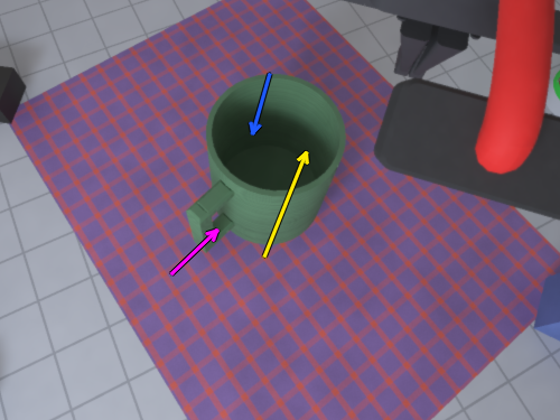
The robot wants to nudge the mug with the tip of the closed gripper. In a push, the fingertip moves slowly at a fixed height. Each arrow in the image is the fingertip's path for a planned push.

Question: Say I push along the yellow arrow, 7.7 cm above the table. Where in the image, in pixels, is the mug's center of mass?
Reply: (264, 175)

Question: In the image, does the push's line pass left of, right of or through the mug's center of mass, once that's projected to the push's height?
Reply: Right of it

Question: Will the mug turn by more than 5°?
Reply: Yes.
